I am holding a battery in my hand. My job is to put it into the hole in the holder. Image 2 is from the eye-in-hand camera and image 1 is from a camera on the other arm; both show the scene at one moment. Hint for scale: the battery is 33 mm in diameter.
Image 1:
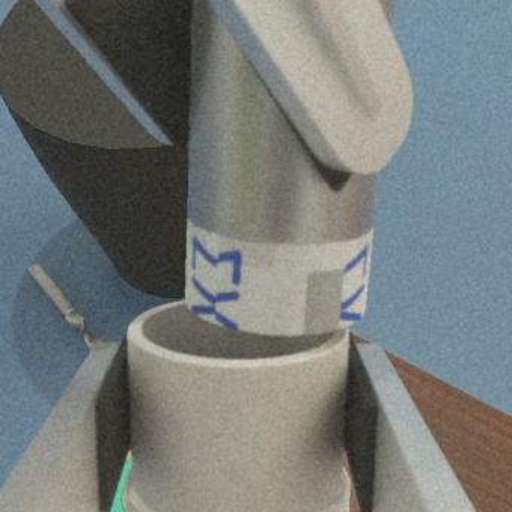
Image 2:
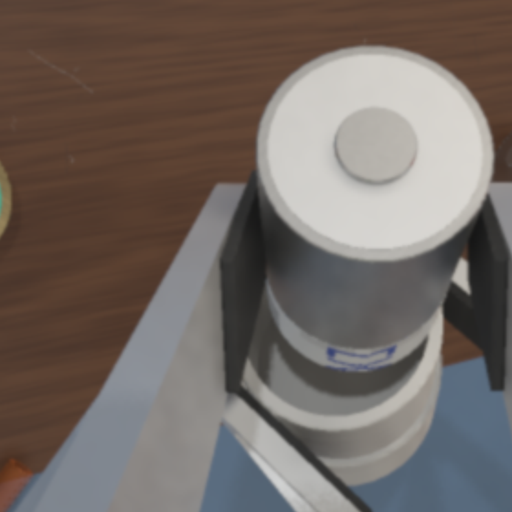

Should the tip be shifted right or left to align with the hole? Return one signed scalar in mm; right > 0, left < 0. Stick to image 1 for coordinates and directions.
-6.7
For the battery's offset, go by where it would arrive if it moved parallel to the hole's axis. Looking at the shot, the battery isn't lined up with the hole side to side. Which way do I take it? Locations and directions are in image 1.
Left
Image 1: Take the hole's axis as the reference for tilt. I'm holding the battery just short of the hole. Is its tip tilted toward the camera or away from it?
Away from the camera.
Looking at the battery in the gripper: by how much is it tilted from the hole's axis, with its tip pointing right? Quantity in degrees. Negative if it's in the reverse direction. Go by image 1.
-2
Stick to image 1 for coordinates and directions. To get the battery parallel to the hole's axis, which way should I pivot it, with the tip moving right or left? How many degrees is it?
2 deg right
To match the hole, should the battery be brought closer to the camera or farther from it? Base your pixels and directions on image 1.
Closer
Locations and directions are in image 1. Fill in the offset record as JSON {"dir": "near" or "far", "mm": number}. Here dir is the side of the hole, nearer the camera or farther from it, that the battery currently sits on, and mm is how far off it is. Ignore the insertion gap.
{"dir": "far", "mm": 1.4}
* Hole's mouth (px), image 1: [238, 326]
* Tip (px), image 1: [274, 303]
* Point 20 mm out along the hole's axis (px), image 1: [238, 219]
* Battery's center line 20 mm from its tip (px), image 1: [281, 196]
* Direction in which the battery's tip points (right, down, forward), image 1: [-0.04, 0.94, 0.34]
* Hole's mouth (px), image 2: [336, 321]
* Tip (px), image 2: [354, 285]
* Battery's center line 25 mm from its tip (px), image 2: [361, 238]
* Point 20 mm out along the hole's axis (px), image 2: [332, 288]
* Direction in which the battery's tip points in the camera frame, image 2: [-0.07, 0.44, 0.89]
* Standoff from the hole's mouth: 4.0 mm
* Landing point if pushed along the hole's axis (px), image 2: [355, 291]
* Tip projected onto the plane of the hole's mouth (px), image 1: [274, 324]
